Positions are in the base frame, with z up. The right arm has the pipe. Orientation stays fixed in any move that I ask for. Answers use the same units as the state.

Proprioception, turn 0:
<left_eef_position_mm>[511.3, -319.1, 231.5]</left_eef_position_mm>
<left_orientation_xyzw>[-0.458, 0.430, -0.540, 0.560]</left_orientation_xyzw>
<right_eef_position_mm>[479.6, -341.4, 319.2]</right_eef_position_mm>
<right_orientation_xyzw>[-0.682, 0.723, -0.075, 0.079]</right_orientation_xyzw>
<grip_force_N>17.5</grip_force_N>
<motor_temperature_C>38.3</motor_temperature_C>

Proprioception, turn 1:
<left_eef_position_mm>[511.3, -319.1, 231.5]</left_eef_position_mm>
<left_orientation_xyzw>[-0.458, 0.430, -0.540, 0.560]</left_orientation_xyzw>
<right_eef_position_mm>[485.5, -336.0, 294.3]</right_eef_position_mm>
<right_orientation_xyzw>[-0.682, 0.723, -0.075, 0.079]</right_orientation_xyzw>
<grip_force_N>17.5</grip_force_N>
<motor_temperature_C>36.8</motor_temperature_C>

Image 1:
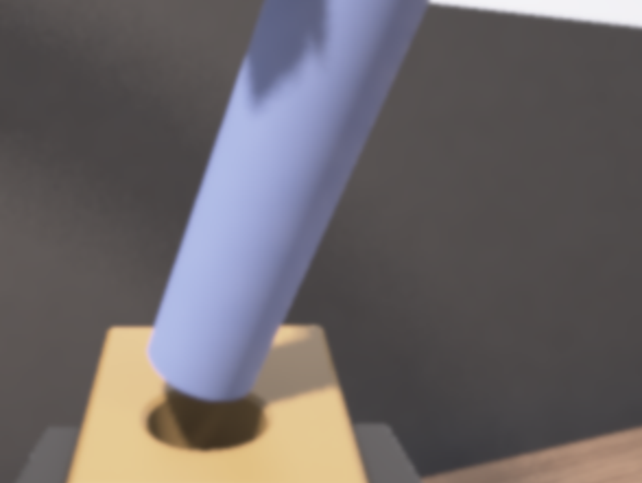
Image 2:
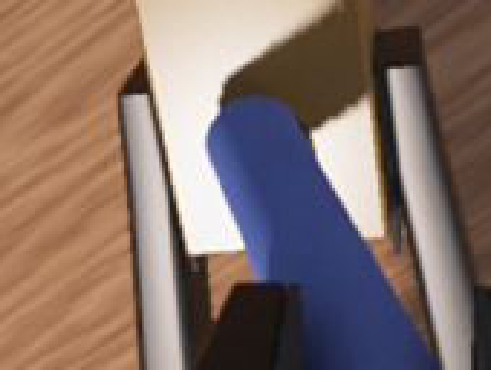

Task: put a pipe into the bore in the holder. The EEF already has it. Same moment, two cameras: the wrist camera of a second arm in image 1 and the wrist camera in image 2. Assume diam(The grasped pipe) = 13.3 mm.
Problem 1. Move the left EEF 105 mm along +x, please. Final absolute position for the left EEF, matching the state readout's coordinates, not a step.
[616.3, -319.1, 231.5]
